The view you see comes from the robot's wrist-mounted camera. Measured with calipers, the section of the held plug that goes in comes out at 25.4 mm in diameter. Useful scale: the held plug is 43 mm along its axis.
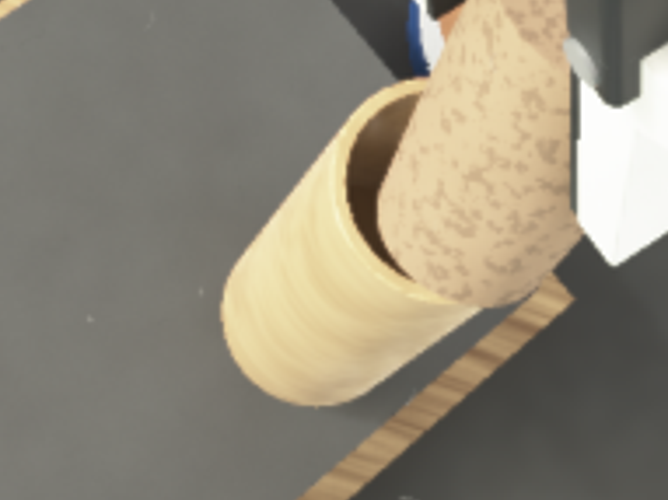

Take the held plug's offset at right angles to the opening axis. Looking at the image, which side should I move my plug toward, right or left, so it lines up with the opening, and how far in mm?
Left, 0.8 mm
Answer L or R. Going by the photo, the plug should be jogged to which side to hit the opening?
L
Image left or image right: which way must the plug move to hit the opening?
Image left
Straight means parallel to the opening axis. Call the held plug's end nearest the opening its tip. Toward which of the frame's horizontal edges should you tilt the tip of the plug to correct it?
Toward the top edge
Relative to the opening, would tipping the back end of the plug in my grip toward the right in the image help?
No
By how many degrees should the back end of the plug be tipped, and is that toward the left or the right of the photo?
4°, toward the left.
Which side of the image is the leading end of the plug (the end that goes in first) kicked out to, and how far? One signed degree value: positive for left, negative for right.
4°
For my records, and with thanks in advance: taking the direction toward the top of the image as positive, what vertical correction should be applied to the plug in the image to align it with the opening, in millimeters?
+6.5 mm
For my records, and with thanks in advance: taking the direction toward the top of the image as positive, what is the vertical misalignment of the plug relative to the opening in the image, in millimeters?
-6.5 mm
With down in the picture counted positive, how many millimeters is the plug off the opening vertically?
6.5 mm
